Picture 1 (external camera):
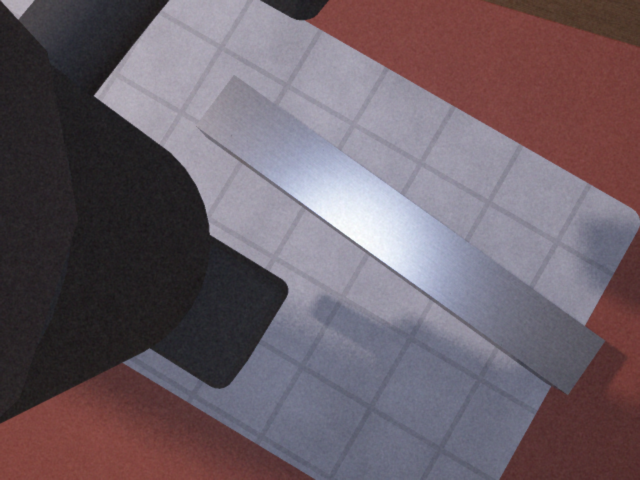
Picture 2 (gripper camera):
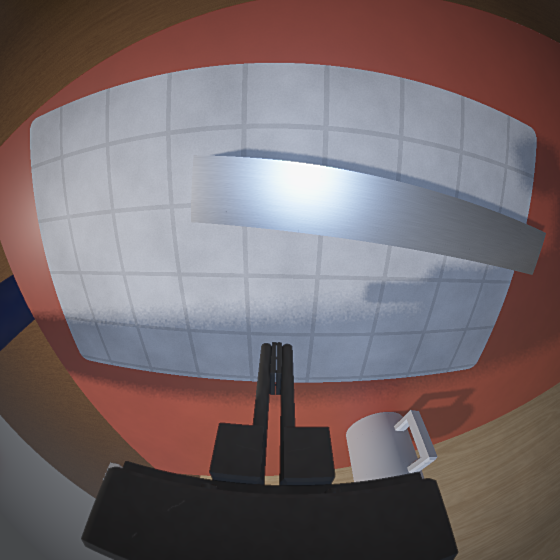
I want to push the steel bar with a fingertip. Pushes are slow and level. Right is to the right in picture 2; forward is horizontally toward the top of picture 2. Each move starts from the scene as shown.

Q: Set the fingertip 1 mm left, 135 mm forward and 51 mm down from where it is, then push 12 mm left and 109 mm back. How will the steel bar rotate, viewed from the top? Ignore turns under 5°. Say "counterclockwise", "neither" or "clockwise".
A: counterclockwise

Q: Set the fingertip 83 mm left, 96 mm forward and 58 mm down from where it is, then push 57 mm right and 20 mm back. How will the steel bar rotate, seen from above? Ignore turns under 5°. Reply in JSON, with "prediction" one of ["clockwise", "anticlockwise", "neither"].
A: {"prediction": "neither"}

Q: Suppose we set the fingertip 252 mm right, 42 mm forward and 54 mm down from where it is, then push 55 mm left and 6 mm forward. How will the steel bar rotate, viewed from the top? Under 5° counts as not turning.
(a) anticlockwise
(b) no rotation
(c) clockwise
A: b

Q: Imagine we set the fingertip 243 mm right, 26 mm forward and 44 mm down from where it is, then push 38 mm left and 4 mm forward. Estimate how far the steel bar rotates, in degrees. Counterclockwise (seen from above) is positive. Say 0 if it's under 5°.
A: 0
